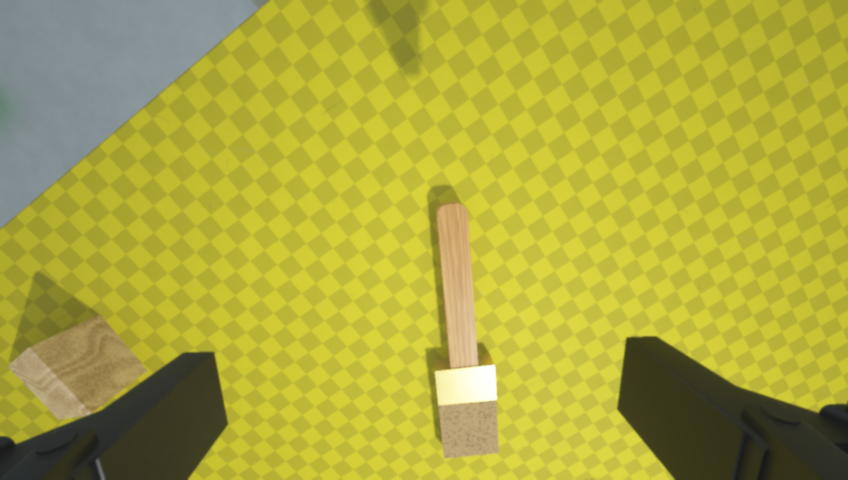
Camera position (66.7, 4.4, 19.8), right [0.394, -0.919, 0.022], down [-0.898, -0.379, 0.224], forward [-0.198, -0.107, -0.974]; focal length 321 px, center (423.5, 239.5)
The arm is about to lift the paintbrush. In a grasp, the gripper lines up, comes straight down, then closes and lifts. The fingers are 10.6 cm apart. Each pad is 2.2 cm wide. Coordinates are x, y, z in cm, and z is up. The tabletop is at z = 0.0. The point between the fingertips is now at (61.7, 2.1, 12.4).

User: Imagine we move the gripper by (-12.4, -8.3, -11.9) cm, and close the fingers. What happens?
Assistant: It's held firmly, and lifts cleanly.
